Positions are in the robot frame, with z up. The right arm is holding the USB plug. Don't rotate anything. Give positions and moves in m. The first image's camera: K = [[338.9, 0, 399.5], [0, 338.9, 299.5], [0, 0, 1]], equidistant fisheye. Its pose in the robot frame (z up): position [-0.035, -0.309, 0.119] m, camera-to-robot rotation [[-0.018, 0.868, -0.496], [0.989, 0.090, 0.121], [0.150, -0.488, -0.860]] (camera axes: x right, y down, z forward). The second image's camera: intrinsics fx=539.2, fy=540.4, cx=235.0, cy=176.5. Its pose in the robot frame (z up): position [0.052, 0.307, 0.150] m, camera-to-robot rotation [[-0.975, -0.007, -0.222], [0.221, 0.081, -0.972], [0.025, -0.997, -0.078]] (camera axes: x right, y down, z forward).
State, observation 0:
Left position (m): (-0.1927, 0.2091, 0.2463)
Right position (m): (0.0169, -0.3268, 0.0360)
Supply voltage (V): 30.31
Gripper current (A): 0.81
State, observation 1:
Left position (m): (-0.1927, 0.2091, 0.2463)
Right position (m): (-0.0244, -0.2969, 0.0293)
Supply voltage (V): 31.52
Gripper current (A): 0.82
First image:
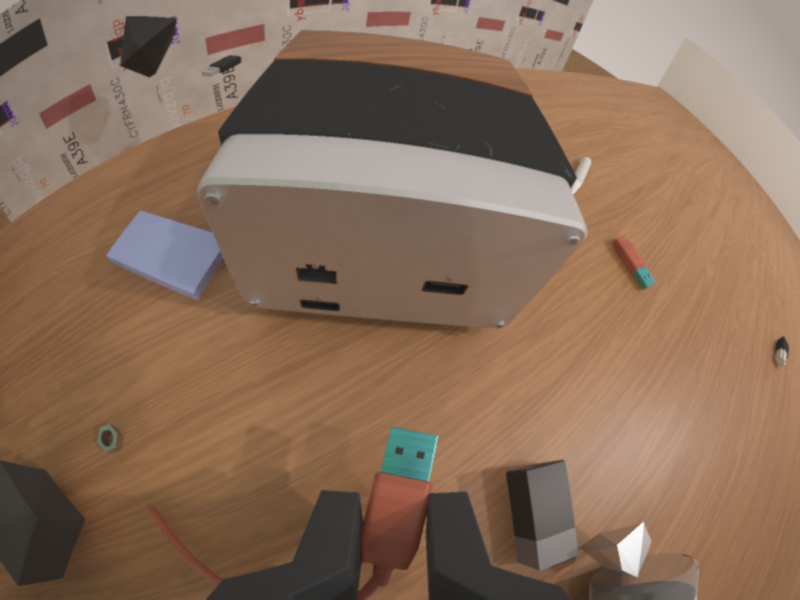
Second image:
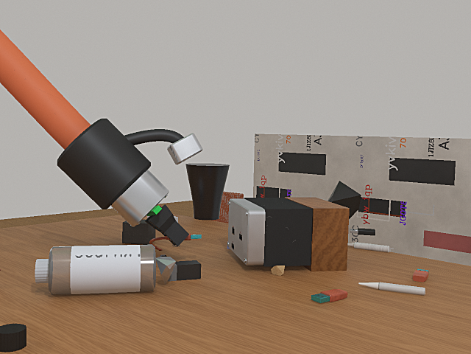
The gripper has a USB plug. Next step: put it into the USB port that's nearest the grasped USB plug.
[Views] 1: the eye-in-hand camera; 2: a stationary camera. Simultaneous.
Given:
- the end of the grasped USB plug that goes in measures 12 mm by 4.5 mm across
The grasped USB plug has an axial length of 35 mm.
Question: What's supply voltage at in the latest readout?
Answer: 31.52 V

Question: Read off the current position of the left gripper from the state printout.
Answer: (-0.1927, 0.2091, 0.2463)

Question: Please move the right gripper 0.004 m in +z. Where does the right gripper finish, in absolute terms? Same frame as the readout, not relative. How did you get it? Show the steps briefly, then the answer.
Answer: Now at (-0.0244, -0.2969, 0.0293)
Move by (0.0000, 0.0000, 0.0040)
x: -0.0244 + 0.0000 = -0.0244
y: -0.2969 + 0.0000 = -0.2969
z: 0.0293 + 0.0040 = 0.0333
Answer: (-0.0244, -0.2969, 0.0333)
